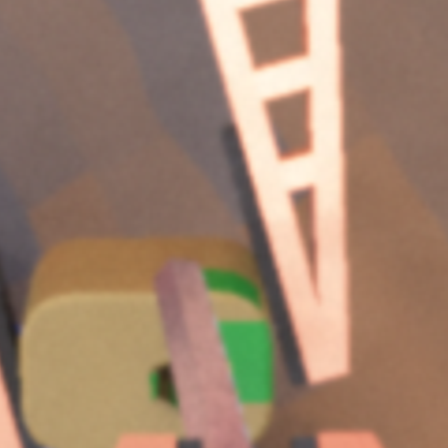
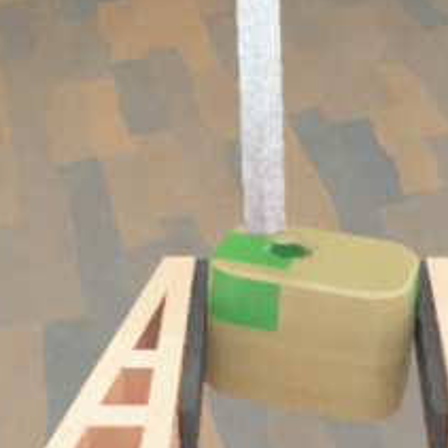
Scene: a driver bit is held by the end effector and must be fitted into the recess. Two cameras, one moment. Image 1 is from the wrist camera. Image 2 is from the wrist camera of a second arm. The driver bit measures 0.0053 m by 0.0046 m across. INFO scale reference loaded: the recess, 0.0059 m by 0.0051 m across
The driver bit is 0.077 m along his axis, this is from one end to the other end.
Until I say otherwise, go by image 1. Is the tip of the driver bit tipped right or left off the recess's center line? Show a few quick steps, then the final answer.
Tip at [179, 281]
30 mm back along its center line: [213, 418]
If it were straight, that would be at [177, 420]
The difference has a component of 35.7 px right
At about 12.41 px/mm, that's 35.7 / 12.41 = 2.9 mm
Its rear end leans asin(2.9 / 30) = 6° that way, so its tip points left
So: Left

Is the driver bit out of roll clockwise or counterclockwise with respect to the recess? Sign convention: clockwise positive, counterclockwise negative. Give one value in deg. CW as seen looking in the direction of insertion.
-19

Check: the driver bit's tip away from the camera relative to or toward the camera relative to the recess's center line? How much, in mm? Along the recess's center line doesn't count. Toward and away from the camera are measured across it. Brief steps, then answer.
Image 1: tip at [179, 281], recess at [181, 385]
Image 2: tip at [264, 229], recess at [290, 247]
Let g be the gap along the axis, d the offset away from image 1's camera, and s the offset to the right in image 1
s ≈ -0.3 mm
In image 1 it looks -9.6 mm out along the axis: 0.41 g + 0.91 d = -9.6
In image 2 it looks 1.8 mm out along the axis: 0.92 g + 0.37 d + 0.09 s = 1.8
Solving: g = 7.6 mm, d = -14.0 mm
So: 14.0 mm toward

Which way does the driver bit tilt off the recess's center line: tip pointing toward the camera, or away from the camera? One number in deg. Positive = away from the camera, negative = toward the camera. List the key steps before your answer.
Tip at [179, 281]
30 mm back along its center line: [213, 418]
If it were straight, that would be at [177, 420]
The difference has a component of 1.1 px toward the camera
At about 11.6 px/mm, that's 1.1 / 11.6 = 0.1 mm
Its rear end leans asin(0.1 / 30) = 0° that way
So: 0
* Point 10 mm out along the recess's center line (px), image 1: [181, 430]
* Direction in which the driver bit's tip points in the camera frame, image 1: [-0.08, -0.18, 0.98]
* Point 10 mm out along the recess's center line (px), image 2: [295, 171]
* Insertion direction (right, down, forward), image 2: [-0.07, 0.99, 0.16]
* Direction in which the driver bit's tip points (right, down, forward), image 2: [0.03, 0.99, 0.14]
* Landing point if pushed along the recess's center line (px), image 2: [260, 292]
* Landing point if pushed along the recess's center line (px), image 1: [179, 252]
